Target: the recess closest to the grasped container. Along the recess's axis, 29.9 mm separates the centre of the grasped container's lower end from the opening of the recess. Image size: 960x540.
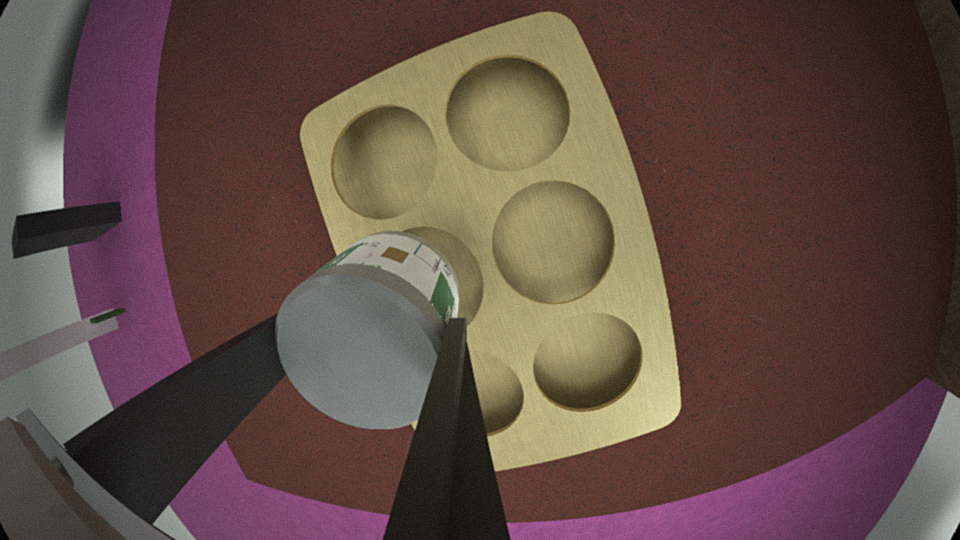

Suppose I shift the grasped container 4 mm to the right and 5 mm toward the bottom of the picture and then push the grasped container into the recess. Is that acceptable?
No. Swing the grasped container's rear end 7 deg to the left and 8 deg toward the top of the picture, pivoting on its leading end. Then make that move, and push it straight in.
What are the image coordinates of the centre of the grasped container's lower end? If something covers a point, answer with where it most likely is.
(396, 292)
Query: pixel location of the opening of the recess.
(424, 285)
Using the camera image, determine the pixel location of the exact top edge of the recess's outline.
(423, 226)
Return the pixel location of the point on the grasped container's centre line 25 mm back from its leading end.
(380, 317)
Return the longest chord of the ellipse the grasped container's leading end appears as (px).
116
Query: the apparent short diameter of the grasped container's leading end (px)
104
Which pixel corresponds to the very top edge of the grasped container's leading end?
(391, 234)
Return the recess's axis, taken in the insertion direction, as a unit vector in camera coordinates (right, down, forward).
[0.13, -0.20, 0.97]
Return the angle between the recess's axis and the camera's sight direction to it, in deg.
22
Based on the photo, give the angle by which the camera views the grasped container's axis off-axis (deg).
27
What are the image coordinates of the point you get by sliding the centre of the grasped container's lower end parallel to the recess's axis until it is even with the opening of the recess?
(416, 277)
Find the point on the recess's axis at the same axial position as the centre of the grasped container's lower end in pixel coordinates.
(405, 302)
